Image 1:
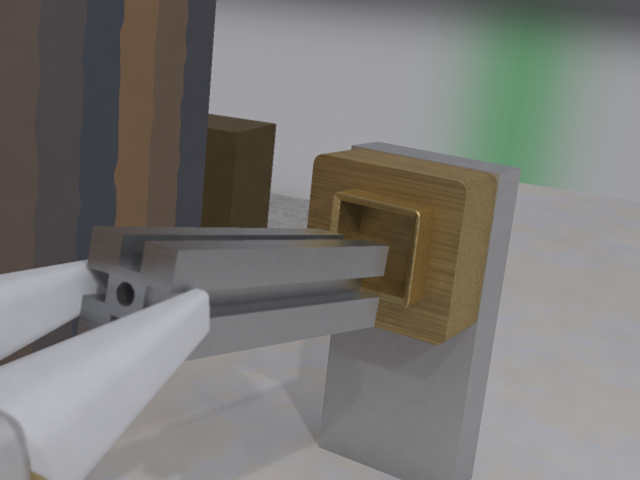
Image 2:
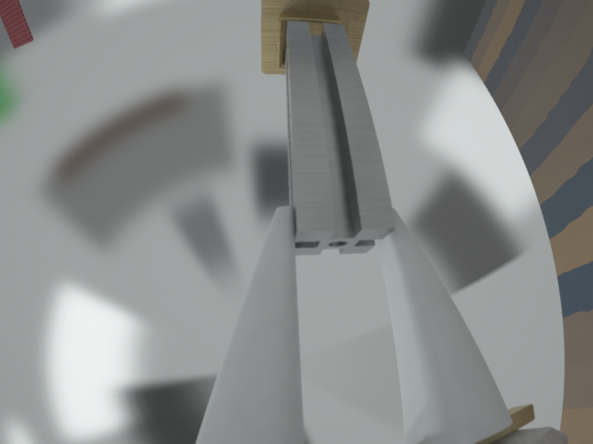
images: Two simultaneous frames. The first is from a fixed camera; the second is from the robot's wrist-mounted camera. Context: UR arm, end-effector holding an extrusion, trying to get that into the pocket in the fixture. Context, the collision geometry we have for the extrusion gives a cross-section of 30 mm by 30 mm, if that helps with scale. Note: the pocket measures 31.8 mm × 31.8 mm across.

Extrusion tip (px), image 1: [346, 276]
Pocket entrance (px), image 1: [369, 249]
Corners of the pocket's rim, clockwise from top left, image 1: [338, 200], [411, 217], [400, 299], [329, 279]
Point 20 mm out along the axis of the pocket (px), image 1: [342, 259]
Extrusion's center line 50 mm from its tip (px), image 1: [269, 282]
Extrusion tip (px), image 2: [312, 44]
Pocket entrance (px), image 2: [308, 46]
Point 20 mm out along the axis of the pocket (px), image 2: [311, 59]
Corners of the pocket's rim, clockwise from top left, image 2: [284, 22], [337, 26], [330, 68], [282, 66]
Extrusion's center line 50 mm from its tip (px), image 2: [321, 102]
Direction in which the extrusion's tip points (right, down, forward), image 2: [-0.04, -0.94, 0.35]
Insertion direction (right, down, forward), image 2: [-0.04, -0.87, 0.49]
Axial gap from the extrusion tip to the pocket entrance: 15 mm
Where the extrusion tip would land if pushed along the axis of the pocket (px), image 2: [310, 35]
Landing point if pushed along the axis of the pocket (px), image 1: [365, 269]
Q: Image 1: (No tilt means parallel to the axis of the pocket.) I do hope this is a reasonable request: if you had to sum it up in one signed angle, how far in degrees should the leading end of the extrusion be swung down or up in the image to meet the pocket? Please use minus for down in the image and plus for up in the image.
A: +8°
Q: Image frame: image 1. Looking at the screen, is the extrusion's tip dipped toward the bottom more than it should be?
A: Yes
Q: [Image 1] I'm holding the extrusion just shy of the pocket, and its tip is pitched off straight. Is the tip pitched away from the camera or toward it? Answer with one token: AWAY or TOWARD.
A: AWAY
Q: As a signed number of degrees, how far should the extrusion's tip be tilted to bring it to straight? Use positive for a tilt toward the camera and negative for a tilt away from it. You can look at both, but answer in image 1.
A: +4°
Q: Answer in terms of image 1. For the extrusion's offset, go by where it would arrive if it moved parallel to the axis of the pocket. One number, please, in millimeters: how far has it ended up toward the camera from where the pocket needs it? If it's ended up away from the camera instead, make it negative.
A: -4 mm
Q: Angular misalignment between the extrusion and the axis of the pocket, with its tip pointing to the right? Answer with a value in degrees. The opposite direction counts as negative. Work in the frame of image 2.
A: 2
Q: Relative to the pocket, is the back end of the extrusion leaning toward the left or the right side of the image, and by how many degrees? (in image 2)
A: Toward the left side, 2 degrees
